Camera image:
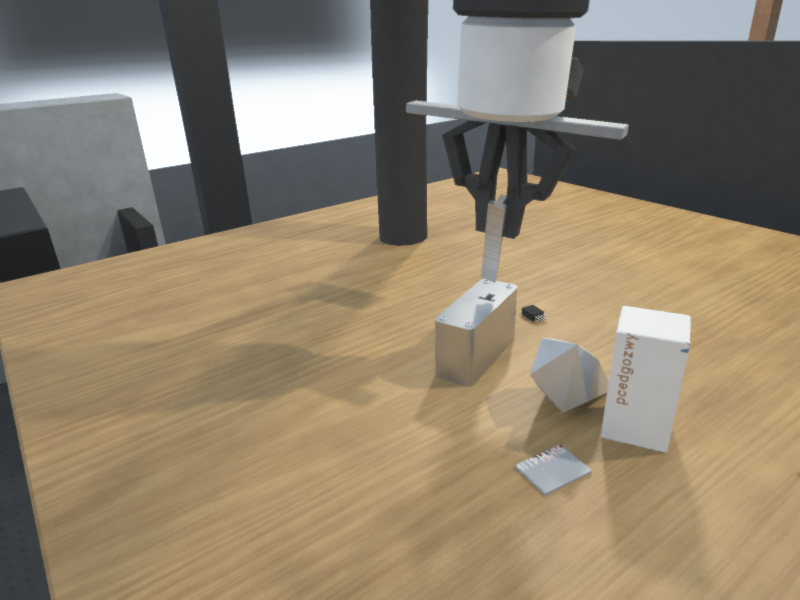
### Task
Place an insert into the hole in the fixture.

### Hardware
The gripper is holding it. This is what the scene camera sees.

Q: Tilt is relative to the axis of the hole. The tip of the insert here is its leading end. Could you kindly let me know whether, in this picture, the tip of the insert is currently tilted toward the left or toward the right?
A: The tip is tilted toward the left.

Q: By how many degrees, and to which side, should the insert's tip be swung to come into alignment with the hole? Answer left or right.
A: 3 degrees, right

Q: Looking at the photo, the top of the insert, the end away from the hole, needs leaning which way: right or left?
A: left

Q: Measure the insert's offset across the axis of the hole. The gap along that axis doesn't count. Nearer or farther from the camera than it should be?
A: farther

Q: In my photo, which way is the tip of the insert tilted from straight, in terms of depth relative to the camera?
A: Away from the camera
